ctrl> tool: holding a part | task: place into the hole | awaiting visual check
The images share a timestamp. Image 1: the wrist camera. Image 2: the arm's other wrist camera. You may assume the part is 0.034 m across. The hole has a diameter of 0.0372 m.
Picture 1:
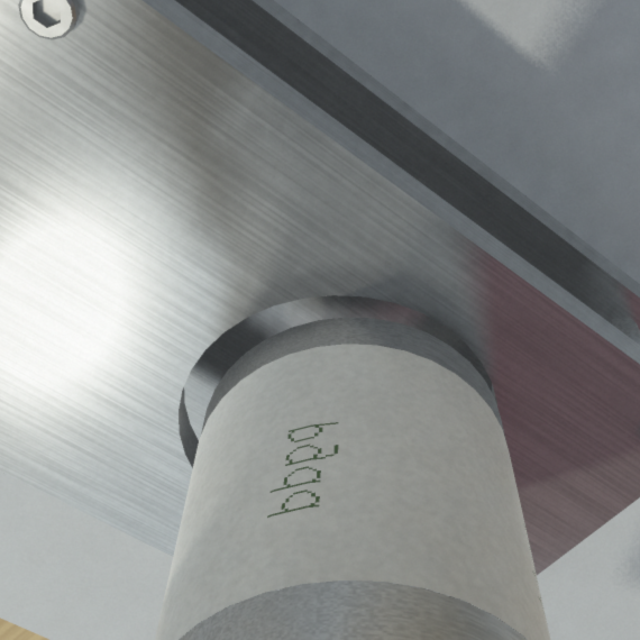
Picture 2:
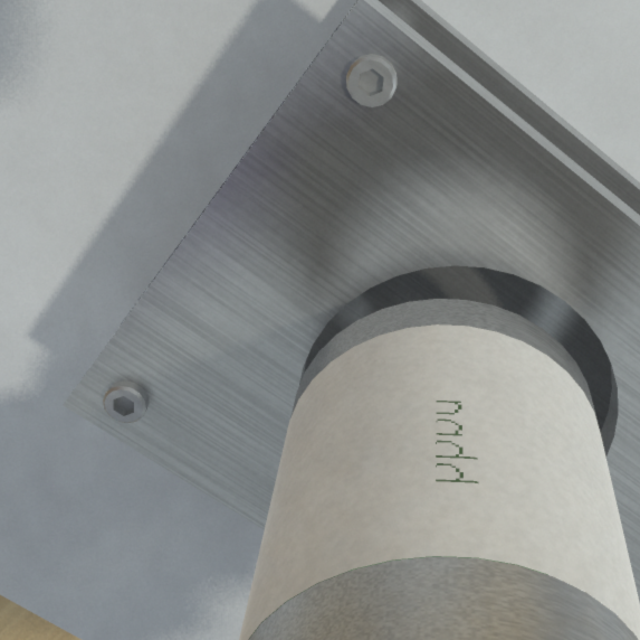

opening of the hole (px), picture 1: x=338, y=428
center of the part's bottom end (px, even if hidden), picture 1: x=352, y=436
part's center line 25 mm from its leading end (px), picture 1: x=352, y=598
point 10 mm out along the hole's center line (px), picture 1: x=339, y=489
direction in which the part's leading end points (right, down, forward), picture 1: [0.00, -0.50, 0.86]
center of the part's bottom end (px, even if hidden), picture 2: x=443, y=420
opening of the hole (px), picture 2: x=457, y=414
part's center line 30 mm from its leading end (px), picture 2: x=443, y=621
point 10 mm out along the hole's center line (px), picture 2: x=457, y=463
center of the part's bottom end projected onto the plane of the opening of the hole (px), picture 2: x=443, y=414
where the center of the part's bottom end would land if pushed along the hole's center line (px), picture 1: x=352, y=428
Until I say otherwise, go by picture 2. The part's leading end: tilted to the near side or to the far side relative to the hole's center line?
near side
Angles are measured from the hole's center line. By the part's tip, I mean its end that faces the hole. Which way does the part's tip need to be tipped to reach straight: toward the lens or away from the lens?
Away from the lens, by 4°.
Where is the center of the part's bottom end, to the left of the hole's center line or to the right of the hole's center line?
left
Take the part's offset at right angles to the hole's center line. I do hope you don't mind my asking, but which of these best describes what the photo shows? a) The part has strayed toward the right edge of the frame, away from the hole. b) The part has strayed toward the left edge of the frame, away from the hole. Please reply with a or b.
b
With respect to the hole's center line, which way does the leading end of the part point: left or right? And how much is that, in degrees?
left, 1 deg
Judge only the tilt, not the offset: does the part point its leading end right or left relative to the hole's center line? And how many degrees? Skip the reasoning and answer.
left, 1 deg
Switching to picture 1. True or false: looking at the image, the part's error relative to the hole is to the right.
True
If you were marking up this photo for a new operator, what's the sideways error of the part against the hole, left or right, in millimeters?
Right, 2 mm
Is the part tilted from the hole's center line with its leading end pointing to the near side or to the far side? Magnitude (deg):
far side, 4 deg
